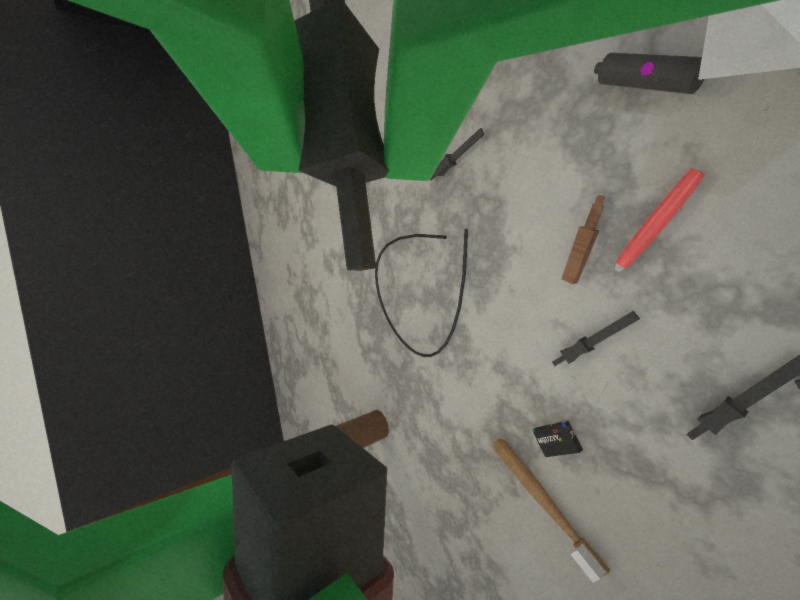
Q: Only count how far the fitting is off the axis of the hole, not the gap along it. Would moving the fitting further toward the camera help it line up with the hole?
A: Yes
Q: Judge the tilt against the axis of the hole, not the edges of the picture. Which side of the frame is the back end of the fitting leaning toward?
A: Left
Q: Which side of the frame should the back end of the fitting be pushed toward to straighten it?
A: Right
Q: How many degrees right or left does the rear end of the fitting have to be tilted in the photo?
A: 8° right.
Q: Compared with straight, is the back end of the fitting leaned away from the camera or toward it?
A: Away from the camera
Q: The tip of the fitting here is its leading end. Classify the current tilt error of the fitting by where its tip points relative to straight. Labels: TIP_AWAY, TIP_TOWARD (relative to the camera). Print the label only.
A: TIP_TOWARD
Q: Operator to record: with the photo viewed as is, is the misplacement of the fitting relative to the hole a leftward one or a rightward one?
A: Rightward
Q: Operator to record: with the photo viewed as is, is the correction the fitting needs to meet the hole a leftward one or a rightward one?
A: Leftward
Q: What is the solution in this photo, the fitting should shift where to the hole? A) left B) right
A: A
